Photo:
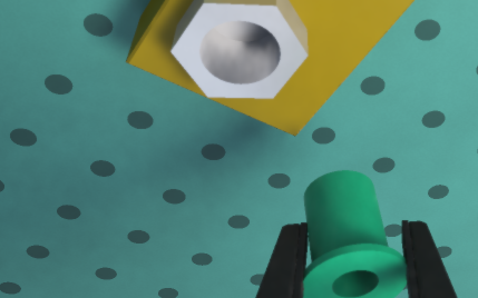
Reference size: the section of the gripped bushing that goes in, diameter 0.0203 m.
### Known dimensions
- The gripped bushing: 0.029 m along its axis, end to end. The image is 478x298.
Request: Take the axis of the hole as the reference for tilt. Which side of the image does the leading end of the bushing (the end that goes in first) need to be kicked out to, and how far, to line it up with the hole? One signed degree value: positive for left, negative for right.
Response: -5°

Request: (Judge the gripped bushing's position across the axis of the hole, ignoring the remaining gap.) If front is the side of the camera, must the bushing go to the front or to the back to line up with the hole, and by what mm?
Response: To the front, 40.4 mm.

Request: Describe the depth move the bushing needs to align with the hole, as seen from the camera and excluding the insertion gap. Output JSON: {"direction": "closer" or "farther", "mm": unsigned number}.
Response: {"direction": "closer", "mm": 40.4}

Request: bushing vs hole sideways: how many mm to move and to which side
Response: 26.4 mm, left

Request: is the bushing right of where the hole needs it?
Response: yes
